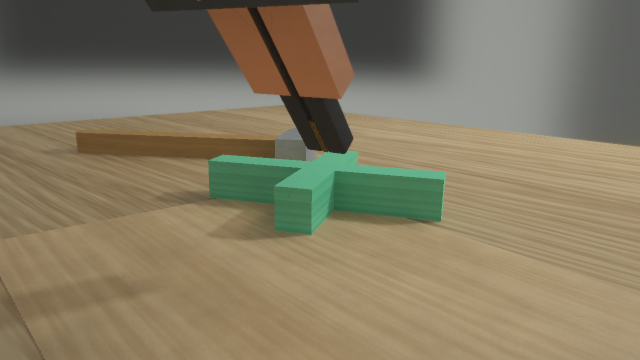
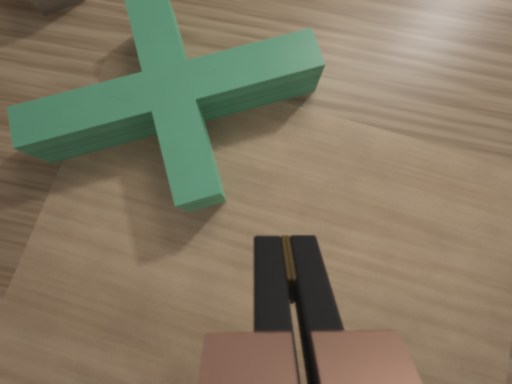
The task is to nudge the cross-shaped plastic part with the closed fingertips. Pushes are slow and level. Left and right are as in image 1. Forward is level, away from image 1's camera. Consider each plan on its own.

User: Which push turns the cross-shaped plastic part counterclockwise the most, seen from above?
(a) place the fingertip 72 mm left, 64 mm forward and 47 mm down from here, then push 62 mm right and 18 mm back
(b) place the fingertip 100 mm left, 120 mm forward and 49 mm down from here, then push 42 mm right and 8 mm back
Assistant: (a)

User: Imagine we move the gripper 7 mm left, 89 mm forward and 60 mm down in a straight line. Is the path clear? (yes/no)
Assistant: no

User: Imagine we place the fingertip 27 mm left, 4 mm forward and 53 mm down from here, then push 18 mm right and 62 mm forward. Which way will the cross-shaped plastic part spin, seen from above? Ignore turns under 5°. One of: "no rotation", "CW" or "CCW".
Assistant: no rotation

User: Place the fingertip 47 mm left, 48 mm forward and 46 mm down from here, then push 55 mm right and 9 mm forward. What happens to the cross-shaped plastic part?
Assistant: It slides, and turns counterclockwise by about 30° (seen from above).

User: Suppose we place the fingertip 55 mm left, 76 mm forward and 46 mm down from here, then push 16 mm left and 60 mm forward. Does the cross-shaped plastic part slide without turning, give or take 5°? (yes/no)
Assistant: no

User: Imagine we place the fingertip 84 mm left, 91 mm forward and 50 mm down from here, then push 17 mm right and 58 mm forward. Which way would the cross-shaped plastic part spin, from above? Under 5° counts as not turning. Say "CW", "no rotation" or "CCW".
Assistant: CW

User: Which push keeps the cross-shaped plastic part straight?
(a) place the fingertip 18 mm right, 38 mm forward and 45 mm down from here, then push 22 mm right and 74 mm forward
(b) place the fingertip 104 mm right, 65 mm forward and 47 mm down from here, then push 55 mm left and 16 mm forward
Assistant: (b)

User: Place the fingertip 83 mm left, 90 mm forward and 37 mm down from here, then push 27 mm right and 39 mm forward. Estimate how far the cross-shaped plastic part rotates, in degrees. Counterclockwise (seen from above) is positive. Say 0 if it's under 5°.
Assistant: -18
